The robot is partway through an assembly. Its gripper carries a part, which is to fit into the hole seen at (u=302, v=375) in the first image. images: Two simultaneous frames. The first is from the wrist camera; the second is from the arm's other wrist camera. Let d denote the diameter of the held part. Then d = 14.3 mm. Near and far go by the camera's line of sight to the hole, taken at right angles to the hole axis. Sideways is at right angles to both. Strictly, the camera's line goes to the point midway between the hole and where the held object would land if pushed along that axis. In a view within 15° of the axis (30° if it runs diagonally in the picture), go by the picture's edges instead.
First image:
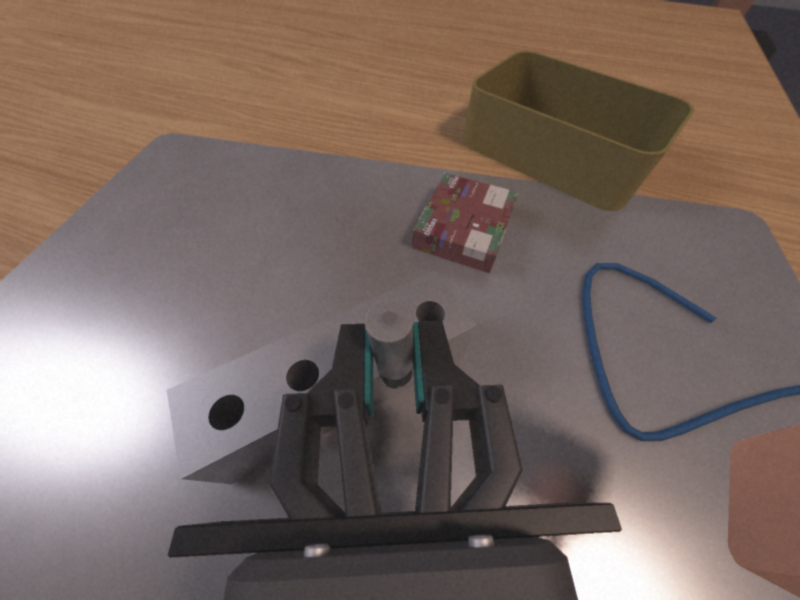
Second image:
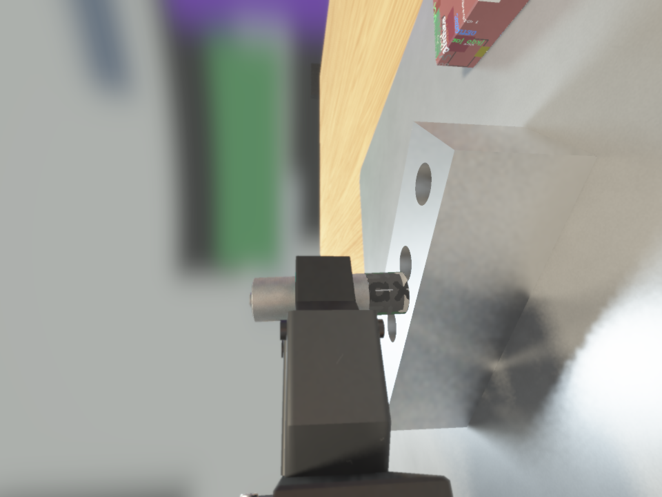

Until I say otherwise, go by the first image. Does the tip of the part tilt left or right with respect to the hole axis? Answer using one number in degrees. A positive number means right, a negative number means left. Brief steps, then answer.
Tip at (395, 372)
50 mm back along its center line: (388, 319)
If it were straight, that would be at (394, 314)
The difference has a component of 7.6 px left
At about 3.34 px/mm, that's 7.6 / 3.34 = 2.3 mm
Its tail end leans asin(2.3 / 50) = 3° that way, so its tip points right
=> 3

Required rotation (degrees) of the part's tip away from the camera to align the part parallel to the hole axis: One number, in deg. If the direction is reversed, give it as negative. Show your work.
If it were straight, the part would be seen about 20° from end-on
It's seen about 18° from end-on
Its tail end leans 20 - 18 = 2° towards the camera, so its tip points away from the camera
=> -2

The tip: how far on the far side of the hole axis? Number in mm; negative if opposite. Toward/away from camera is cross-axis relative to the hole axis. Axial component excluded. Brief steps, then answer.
The first image: tip at (395, 372), hole at (302, 375)
The second image: tip at (403, 292), hole at (391, 325)
Let g be the gap along the axis, d the offset away from the first image's camera, and s the offset to the right in the first image
s ≈ 37.5 mm
In the first image it looks -23.0 mm out along the axis: 0.42 g + 0.87 d - 0.26 s = -23.0
In the second image it looks -4.6 mm out along the axis: 0.96 g + 0.19 d - 0.21 s = -4.6
Solving: g = 7.1 mm, d = -18.7 mm
=> -18.7

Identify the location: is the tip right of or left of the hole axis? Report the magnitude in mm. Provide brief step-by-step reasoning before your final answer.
Tip at (395, 372), hole at (302, 375)
Gap along the axis ≈ 7.1 mm
Pushed straight in, it lands at (395, 377)
Its miss has a component of 86.0 px right
Scale that way ≈ 2.3 px/mm
Offset = 86.0 / 2.3 = 37.4 mm
=> Right, 37.4 mm
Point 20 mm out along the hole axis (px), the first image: (289, 358)
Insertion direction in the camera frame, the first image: [-0.01, 0.53, 0.85]
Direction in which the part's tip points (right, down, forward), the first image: [0.03, 0.51, 0.86]
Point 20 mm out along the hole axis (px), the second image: (347, 326)
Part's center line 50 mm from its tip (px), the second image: (254, 299)
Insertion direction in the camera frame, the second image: [0.99, 0.01, 0.10]
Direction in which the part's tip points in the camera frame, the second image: [1.00, -0.04, 0.09]
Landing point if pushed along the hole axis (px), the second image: (423, 292)

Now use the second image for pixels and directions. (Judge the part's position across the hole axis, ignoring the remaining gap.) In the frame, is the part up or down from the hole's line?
It's up from the line in the frame.

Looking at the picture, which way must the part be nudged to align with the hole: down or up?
Down
